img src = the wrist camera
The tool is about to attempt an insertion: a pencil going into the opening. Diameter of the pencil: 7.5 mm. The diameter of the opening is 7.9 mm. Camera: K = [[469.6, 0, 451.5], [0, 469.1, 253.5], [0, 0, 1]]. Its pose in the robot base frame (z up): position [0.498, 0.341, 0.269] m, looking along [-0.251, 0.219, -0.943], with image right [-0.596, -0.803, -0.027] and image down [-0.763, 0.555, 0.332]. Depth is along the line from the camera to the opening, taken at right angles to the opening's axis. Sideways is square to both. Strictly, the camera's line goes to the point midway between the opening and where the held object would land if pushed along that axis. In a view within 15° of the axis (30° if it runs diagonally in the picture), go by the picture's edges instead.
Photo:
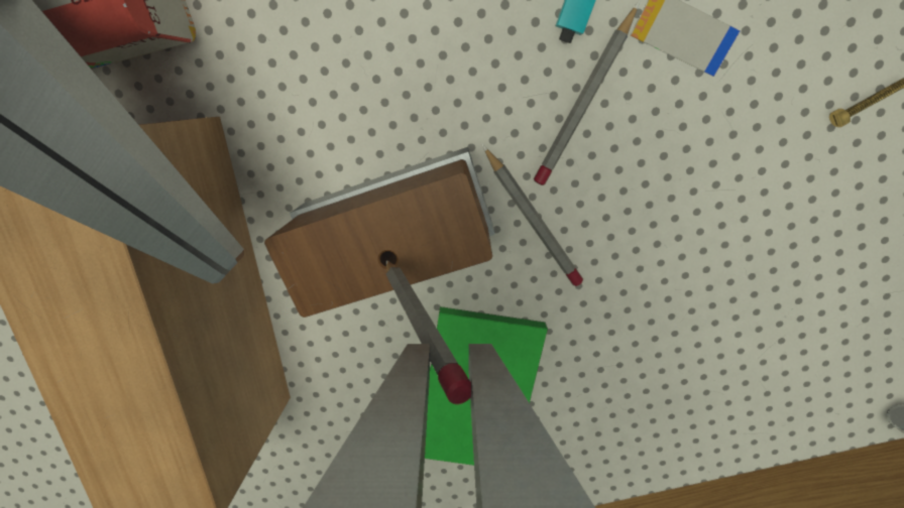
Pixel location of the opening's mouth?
(388, 259)
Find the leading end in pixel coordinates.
(387, 261)
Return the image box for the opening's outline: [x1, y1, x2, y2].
[379, 251, 396, 267]
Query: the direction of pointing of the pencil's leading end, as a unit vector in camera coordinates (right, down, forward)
[-0.31, -0.32, 0.89]
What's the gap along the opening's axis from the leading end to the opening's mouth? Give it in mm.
2.5 mm
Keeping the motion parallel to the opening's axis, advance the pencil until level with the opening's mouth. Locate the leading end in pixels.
(388, 259)
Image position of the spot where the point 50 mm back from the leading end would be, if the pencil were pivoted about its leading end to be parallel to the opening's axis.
(365, 310)
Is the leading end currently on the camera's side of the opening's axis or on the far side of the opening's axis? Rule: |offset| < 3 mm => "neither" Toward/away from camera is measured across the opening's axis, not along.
neither
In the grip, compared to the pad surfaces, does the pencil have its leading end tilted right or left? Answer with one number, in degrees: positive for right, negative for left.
-18
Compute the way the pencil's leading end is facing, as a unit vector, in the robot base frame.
[0.21, 0.27, -0.94]
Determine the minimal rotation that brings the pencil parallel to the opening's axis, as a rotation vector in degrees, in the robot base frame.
[-16, 12, 0]
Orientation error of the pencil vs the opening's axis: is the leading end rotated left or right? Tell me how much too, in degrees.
left, 18°
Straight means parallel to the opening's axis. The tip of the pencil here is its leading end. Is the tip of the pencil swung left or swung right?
It's swung left.
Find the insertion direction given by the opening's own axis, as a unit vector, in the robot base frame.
[0.00, 0.00, -1.00]
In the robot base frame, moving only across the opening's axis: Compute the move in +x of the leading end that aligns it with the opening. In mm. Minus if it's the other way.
0.0
